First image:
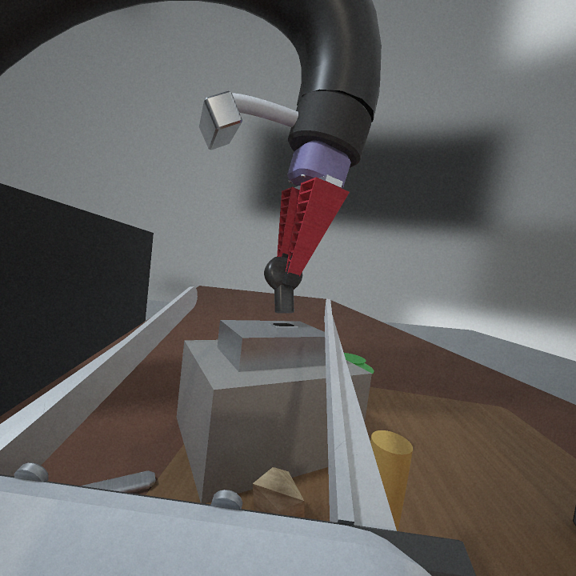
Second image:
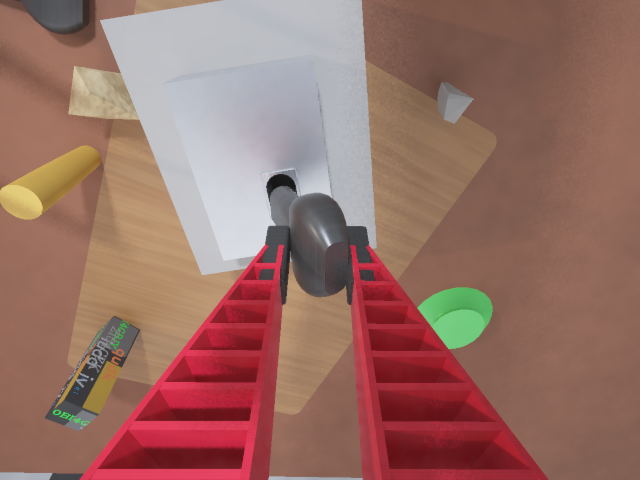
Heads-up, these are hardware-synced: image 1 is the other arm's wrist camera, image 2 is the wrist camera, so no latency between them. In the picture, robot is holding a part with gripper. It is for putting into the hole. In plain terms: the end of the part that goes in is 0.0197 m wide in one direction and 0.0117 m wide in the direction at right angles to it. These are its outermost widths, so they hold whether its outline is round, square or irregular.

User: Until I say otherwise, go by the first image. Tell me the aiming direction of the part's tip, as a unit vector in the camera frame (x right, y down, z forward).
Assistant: [0.03, 0.97, -0.25]
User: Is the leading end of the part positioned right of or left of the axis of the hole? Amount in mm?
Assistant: Left, 1 mm
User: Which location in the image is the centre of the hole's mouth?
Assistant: [283, 324]
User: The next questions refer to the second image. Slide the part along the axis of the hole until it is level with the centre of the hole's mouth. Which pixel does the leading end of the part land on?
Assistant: [282, 194]
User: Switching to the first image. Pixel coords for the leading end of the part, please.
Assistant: [284, 312]
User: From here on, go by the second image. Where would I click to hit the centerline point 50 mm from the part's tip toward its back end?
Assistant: [329, 259]
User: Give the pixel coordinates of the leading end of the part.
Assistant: [282, 205]
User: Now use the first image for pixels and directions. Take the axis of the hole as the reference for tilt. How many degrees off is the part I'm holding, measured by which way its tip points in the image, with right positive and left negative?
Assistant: 9°
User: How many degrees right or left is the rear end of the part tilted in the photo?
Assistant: 9° left.
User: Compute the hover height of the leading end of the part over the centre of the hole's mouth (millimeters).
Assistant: 12 mm
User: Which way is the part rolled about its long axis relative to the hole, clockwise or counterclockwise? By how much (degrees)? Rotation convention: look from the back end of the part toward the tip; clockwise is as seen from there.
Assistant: Clockwise, 8°
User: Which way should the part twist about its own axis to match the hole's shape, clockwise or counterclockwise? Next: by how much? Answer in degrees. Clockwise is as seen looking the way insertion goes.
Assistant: Counterclockwise, 8°
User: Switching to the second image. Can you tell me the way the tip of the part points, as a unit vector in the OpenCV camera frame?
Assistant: [-0.41, -0.46, 0.79]
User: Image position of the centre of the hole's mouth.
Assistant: [282, 195]
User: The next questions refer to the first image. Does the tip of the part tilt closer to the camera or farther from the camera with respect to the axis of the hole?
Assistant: Closer
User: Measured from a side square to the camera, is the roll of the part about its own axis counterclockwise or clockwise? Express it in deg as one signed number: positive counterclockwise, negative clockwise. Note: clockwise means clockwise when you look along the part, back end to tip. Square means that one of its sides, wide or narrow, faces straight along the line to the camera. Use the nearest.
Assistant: 21
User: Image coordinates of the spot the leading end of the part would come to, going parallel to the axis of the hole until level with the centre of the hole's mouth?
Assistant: [283, 324]
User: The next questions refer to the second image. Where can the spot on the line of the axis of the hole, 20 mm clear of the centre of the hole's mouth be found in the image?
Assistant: [282, 214]
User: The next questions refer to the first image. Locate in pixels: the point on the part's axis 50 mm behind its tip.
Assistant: [283, 264]
